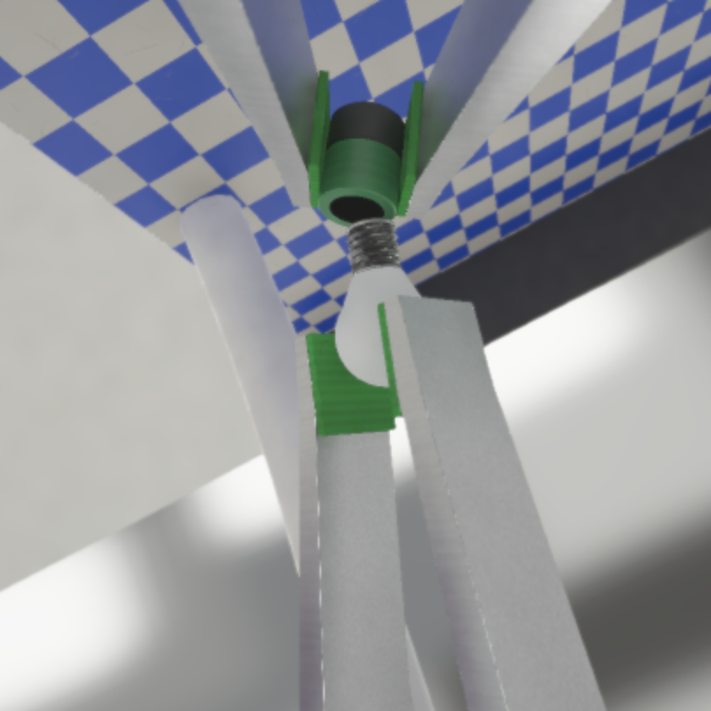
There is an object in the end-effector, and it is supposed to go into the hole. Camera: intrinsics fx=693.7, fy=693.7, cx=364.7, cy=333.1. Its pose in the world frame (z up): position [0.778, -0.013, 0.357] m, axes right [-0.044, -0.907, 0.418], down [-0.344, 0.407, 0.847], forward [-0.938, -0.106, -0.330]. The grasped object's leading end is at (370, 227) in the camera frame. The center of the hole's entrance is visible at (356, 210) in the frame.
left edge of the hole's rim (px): (329, 206)
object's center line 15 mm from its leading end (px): (379, 288)
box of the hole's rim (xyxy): [329, 195, 384, 224]
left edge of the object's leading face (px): (346, 229)
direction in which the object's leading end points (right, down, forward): [-0.14, -0.97, 0.22]
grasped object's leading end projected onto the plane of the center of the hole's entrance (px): (371, 220)
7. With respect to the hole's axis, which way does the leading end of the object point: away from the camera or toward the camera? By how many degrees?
toward, 6°
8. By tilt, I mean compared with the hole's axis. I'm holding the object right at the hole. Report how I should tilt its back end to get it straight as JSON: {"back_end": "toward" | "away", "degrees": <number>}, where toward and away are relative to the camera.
{"back_end": "toward", "degrees": 6}
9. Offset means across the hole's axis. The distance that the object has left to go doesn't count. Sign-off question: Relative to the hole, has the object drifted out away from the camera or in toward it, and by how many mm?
Out away from the camera, 4 mm
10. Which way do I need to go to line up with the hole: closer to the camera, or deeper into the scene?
Closer to the camera.
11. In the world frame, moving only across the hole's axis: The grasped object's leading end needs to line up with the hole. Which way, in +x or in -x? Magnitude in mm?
+x, 4 mm
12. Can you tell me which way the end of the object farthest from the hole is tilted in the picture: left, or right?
Right
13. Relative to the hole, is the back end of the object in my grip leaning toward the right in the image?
Yes
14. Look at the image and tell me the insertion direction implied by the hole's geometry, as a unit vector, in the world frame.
[0.00, -0.52, -0.86]
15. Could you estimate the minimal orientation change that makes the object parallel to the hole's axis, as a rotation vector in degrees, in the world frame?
[-14, 7, -4]
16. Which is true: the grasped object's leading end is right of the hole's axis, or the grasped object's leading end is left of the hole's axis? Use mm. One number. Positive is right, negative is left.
+4
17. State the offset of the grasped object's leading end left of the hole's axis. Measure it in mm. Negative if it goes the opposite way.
-4
